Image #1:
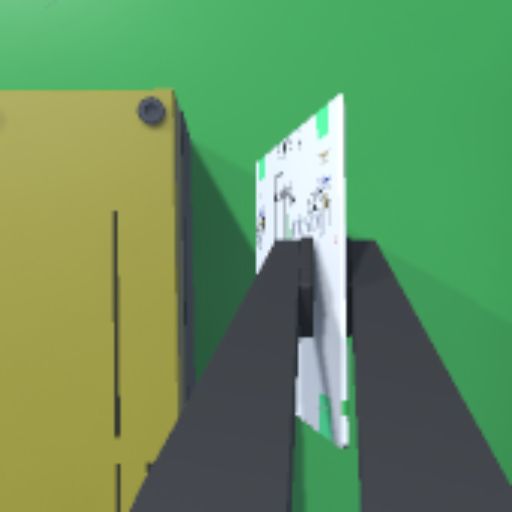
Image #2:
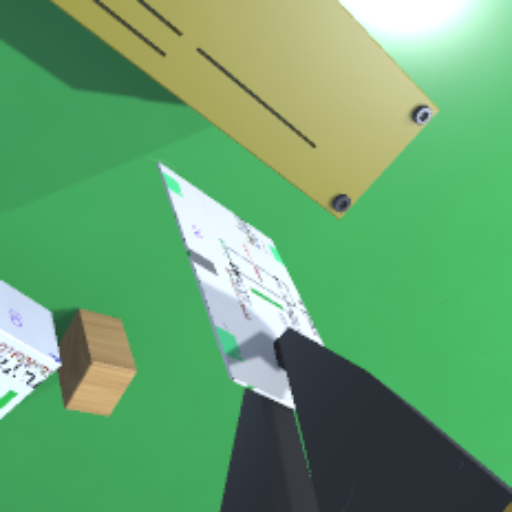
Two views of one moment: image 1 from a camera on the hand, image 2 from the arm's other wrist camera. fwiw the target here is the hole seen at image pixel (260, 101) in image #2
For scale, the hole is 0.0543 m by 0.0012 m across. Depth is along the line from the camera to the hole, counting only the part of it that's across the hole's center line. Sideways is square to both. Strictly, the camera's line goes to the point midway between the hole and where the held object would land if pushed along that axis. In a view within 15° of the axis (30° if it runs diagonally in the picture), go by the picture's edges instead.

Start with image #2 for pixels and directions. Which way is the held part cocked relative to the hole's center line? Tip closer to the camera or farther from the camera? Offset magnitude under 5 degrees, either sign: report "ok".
ok

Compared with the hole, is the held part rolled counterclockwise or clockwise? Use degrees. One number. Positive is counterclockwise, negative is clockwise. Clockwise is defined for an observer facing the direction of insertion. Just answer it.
-1

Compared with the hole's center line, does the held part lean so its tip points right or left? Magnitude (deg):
right, 6 degrees

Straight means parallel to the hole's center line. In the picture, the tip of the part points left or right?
right

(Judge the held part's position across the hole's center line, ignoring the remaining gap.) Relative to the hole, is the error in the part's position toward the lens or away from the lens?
Away from the lens

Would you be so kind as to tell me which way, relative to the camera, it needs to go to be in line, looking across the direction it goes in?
Toward the camera
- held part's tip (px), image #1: (257, 274)
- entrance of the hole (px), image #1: (116, 323)
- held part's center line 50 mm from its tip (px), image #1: (297, 271)
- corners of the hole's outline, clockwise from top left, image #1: (112, 215), (117, 215), (120, 433), (115, 433)
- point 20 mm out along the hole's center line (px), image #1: (105, 330)
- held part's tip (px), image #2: (218, 204)
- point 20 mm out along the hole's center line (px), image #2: (285, 126)
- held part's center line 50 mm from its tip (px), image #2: (263, 309)
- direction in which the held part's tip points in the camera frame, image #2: [-0.28, -0.63, 0.72]
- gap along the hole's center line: 3.1 mm
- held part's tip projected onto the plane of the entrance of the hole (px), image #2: (215, 200)
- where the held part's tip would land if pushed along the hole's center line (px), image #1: (256, 274)
